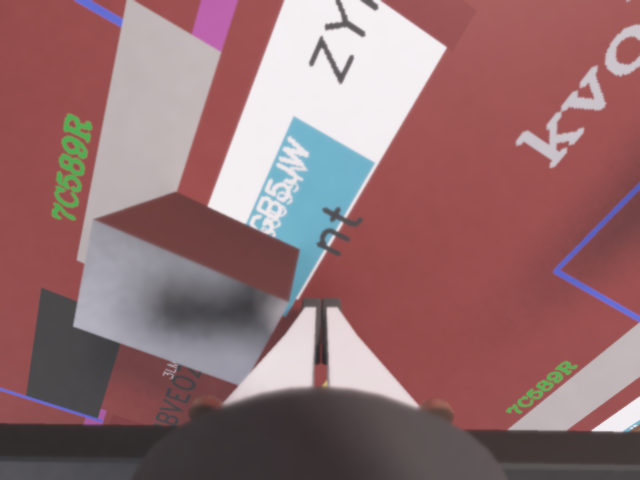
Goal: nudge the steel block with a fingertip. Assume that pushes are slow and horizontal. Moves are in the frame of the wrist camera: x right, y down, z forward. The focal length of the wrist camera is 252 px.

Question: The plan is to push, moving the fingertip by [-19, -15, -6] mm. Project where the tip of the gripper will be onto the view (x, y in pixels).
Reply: [264, 267]

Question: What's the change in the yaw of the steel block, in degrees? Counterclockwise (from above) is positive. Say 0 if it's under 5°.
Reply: 23
